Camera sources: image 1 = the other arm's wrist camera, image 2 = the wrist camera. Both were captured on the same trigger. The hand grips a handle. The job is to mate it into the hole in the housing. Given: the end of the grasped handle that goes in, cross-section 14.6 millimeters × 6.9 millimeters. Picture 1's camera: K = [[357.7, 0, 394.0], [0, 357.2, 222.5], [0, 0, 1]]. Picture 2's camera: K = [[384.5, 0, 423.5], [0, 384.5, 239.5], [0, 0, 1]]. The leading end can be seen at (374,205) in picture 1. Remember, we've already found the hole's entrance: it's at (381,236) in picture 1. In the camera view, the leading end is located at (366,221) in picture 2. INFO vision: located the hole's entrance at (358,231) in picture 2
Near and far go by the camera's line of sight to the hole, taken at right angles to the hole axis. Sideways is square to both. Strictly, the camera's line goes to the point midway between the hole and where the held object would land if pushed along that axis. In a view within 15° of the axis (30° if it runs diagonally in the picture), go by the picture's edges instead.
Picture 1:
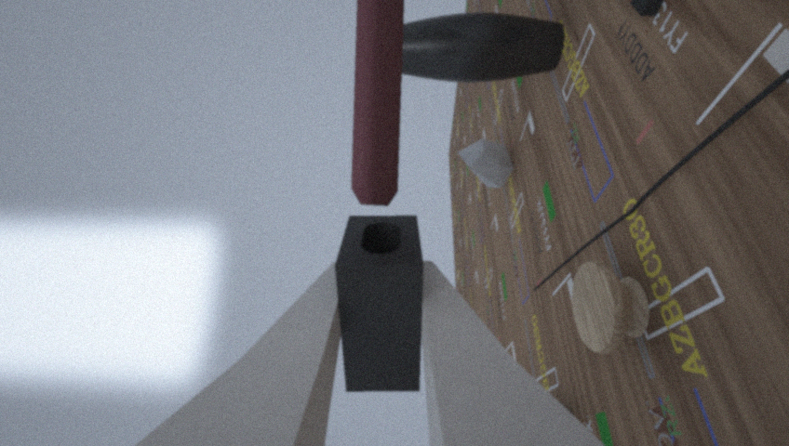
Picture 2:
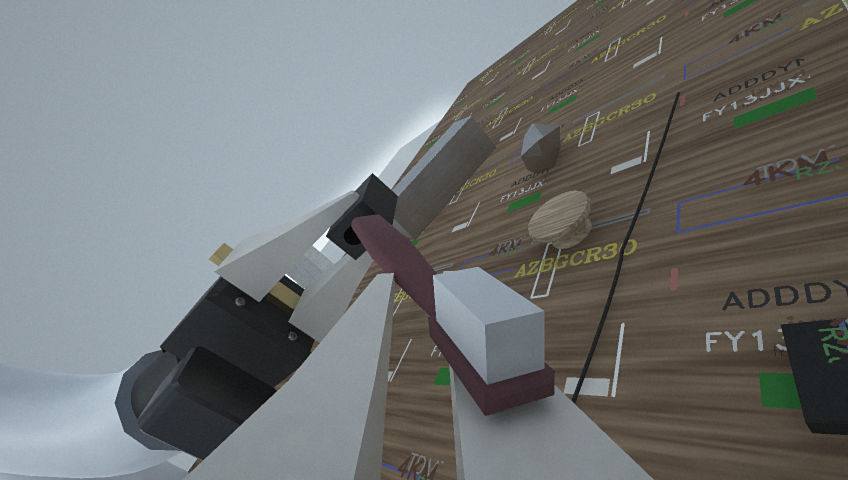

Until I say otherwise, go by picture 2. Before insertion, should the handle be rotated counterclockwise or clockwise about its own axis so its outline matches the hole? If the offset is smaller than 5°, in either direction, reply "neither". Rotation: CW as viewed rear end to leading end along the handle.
Counterclockwise
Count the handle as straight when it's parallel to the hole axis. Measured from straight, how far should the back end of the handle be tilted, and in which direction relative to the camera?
20.9°, away from the camera
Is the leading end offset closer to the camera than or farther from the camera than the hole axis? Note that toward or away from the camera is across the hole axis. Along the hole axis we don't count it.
Closer
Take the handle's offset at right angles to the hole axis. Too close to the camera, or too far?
Too close.
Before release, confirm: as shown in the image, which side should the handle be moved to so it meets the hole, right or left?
Left
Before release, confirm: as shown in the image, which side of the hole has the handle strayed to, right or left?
Right
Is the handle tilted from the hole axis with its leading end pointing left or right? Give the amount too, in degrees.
11.7° left
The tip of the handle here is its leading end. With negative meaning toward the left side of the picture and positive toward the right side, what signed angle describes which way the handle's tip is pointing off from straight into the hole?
-11.7°
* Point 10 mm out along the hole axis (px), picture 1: (380,199)
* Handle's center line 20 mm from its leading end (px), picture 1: (377,129)
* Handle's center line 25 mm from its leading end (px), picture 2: (376,233)
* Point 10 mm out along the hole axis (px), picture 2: (355,242)
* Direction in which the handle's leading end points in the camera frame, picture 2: [-0.30, -0.22, 0.93]
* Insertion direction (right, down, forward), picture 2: [0.01, -0.49, 0.87]
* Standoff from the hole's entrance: 4.8 mm
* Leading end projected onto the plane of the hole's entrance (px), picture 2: (367,217)
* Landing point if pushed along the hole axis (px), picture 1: (375,221)
